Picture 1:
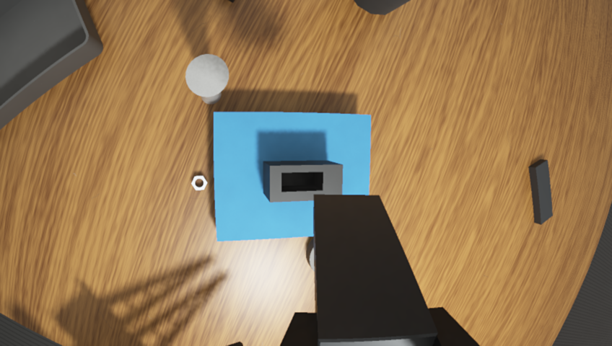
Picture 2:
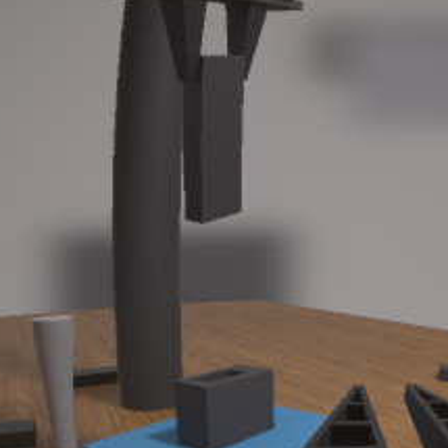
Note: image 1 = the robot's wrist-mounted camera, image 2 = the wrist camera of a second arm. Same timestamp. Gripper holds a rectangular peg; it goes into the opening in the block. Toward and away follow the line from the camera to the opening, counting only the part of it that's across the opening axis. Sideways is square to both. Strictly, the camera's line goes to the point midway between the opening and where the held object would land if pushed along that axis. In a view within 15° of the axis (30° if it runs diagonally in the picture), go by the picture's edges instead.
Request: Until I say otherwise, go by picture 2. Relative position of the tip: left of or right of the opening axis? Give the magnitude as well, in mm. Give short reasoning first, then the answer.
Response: Tip at [213, 216], opening at [219, 375]
Gap along the axis ≈ 95.4 mm
Pushed straight in, it lands at [216, 375]
Its miss has a component of 3.0 px left
Scale that way ≈ 1.65 px/mm
Offset = 3.0 / 1.65 = 1.8 mm
Final answer: Left, 1.8 mm
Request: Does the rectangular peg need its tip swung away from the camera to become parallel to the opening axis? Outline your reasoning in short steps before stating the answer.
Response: If it were straight, the rectangular peg would be seen about 95° from end-on
It's seen about 75° from end-on
Its back end leans 95 - 75 = 20° toward the camera, so its tip points away from the camera
Final answer: No
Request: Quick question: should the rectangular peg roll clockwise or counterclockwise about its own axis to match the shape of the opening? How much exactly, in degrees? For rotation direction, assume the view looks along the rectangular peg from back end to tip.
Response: Clockwise, 2 degrees
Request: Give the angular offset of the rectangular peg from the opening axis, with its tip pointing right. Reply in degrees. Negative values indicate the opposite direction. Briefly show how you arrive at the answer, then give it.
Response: Tip at [213, 216]
50 mm back along its center line: [213, 132]
If it were straight, that would be at [215, 133]
The difference has a component of 1.5 px left
At about 1.73 px/mm, that's 1.5 / 1.73 = 0.9 mm
Its back end leans asin(0.9 / 50) = 1° that way, so its tip points right
Final answer: 1
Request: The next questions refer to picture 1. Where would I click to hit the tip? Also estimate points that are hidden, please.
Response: [345, 207]
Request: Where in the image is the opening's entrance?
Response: [302, 181]
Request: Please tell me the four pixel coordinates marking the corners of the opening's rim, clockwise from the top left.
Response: [281, 172], [323, 171], [323, 190], [281, 192]
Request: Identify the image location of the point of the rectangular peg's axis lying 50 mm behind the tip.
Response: [358, 265]
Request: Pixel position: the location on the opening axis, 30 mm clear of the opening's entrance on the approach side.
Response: [313, 188]
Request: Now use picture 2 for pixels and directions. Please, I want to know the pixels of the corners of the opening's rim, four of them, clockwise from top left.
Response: [190, 379], [229, 369], [246, 372], [208, 382]
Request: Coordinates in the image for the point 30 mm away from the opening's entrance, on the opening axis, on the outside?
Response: [217, 326]
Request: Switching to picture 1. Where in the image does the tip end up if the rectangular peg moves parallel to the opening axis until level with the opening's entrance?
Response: [300, 180]
